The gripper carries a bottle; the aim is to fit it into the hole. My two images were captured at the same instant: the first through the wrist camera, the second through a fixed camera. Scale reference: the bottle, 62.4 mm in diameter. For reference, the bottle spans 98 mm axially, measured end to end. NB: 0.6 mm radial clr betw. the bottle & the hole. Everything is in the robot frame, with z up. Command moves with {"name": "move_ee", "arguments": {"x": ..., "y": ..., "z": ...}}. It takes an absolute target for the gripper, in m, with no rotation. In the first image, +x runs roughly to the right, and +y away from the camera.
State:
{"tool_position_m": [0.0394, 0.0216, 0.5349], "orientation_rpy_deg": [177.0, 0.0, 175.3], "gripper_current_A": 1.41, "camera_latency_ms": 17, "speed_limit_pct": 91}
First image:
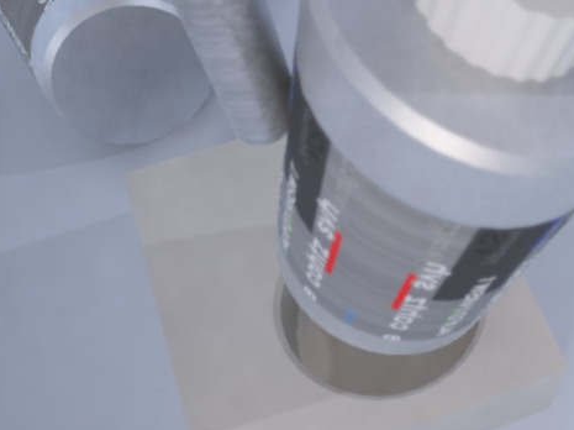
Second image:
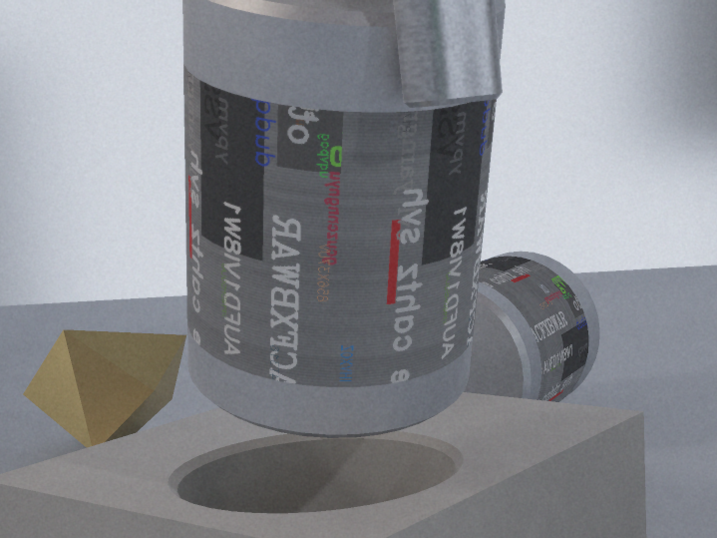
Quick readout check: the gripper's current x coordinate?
0.0394 m
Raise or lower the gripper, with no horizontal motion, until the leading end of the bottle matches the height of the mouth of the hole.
{"name": "move_ee", "arguments": {"x": 0.0394, "y": 0.0216, "z": 0.5121}}
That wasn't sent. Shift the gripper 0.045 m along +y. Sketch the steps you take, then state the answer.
Now at [0.0394, 0.0216, 0.5349]
Move by [0.0000, 0.0450, 0.0000]
x: 0.0394 + 0.0000 = 0.0394
y: 0.0216 + 0.0450 = 0.0666
z: 0.5349 + 0.0000 = 0.5349
So: {"name": "move_ee", "arguments": {"x": 0.0394, "y": 0.0666, "z": 0.5349}}
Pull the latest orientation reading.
[177.0, 0.0, 175.3]
